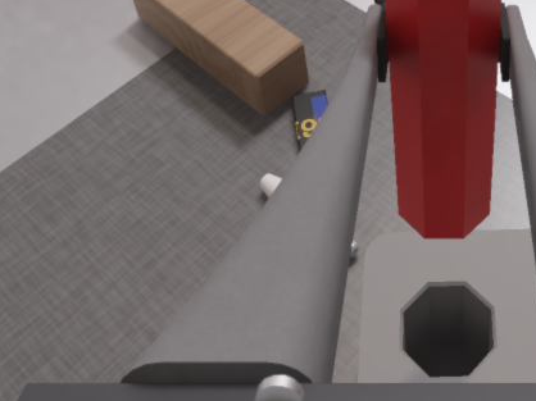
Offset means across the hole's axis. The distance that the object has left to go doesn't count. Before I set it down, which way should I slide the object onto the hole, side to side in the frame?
Right
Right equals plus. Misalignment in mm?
-1.0 mm
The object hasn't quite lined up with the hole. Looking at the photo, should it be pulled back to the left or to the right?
It should be pulled back to the right.
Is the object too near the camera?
No
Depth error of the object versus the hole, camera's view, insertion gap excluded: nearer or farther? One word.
farther
